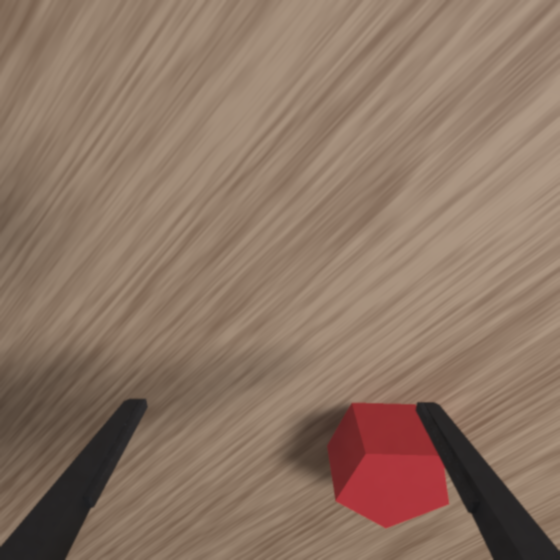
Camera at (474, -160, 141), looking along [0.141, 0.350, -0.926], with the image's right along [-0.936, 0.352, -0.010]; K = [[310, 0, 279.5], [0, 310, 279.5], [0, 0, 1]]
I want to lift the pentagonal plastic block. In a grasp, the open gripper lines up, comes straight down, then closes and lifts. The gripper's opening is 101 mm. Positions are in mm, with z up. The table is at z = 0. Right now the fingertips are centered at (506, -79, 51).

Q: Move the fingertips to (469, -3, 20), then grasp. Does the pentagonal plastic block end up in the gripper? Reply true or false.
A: true
